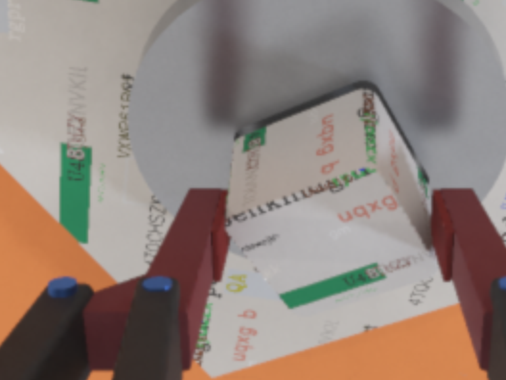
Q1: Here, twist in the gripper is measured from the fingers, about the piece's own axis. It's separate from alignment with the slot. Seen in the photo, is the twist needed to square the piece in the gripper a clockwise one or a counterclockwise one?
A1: It's a clockwise twist.

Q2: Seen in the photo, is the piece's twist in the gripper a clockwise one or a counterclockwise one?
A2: It's a counterclockwise twist.

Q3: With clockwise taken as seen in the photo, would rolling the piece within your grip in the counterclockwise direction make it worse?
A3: Yes
